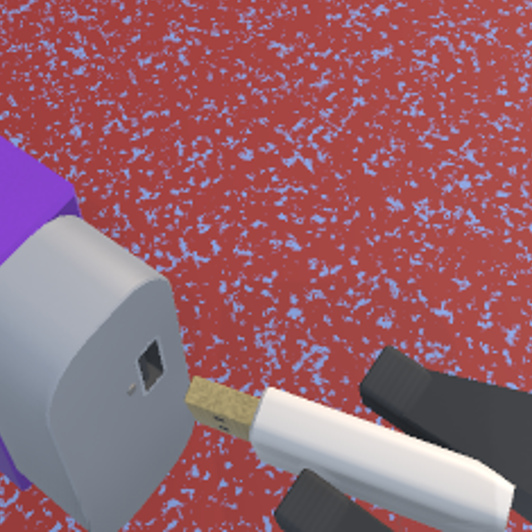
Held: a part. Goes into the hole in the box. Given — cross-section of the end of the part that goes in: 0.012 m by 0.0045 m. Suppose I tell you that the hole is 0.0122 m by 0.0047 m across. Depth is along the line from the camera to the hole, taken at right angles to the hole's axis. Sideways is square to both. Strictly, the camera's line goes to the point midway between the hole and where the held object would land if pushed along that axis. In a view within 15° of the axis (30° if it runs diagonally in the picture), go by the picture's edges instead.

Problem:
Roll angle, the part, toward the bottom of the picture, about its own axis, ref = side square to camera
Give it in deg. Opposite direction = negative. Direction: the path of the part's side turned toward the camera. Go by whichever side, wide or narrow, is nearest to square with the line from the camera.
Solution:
-12
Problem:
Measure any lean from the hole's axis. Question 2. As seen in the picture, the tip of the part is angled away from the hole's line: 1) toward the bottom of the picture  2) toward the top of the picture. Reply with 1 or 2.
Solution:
1
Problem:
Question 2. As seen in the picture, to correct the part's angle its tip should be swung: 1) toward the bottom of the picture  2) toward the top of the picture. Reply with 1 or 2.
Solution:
2
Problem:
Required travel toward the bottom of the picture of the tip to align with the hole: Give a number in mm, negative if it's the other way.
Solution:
0.0
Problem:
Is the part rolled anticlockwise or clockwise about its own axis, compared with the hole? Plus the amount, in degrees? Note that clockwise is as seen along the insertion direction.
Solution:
anticlockwise, 10°
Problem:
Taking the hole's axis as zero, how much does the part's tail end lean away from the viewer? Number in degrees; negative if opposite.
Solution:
3
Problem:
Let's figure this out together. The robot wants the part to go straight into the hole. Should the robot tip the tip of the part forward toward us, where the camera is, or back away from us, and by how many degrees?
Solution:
Back away from us, 3 degrees.
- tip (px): (194, 398)
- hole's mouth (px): (151, 365)
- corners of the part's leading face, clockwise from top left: (193, 374), (206, 396), (196, 422), (182, 400)
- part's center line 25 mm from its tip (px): (340, 452)
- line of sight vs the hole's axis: 68°
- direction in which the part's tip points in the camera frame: [-0.91, -0.21, 0.36]
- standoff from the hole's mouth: 9.5 mm
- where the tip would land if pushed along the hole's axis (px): (151, 365)
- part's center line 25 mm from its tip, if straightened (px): (320, 492)
